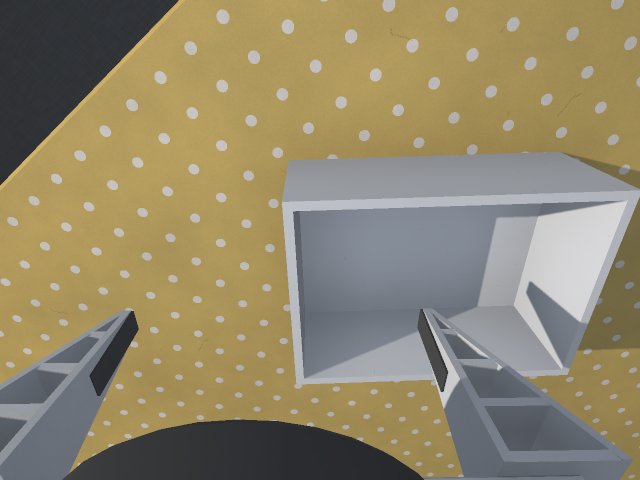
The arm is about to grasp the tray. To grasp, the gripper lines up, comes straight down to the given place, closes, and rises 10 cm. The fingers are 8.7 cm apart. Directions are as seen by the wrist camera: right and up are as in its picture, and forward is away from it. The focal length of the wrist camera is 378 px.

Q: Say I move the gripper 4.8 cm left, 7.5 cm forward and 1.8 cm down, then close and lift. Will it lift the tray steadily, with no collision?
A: No.

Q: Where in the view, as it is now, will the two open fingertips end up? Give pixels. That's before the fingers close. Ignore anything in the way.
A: [113, 324] and [286, 323]

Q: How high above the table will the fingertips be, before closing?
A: 3.7 cm
